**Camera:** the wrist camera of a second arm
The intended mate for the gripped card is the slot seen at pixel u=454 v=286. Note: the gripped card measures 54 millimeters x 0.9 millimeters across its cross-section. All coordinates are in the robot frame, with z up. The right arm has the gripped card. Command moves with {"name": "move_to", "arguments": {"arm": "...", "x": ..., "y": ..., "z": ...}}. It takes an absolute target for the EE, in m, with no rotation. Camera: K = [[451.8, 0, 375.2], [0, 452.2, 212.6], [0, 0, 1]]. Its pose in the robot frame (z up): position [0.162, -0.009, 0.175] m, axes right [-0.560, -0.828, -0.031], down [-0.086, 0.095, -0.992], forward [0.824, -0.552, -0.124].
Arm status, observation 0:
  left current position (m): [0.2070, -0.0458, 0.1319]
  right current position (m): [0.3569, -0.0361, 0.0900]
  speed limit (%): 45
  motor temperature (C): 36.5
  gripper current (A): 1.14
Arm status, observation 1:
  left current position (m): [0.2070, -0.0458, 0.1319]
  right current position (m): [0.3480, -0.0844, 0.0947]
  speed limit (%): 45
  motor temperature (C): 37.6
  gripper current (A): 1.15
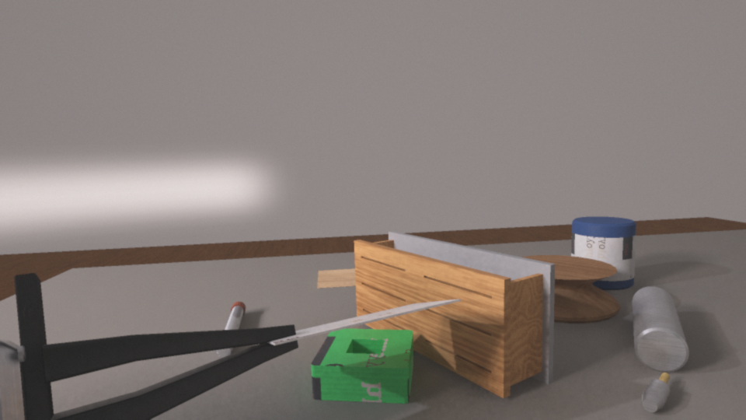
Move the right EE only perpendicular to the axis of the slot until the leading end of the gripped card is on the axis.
{"name": "move_to", "arguments": {"arm": "right", "x": 0.3609, "y": -0.0844, "z": 0.0954}}
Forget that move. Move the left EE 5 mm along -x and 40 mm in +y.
{"name": "move_to", "arguments": {"arm": "left", "x": 0.2020, "y": -0.0058, "z": 0.1319}}
